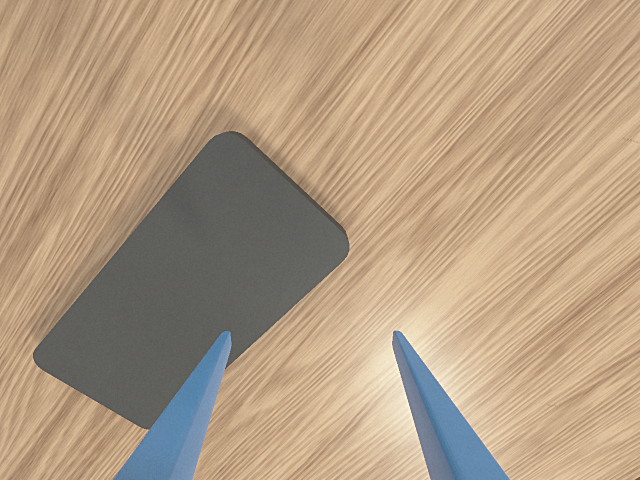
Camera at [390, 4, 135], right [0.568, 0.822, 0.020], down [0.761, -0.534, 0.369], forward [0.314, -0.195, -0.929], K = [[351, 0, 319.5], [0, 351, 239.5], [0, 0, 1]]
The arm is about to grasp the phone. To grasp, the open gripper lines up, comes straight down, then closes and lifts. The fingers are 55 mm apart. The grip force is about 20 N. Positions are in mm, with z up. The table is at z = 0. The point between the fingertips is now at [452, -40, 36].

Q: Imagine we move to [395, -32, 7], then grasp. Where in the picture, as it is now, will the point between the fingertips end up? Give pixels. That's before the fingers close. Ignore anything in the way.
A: [239, 173]

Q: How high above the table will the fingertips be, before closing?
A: 7 mm

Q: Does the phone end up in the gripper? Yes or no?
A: No
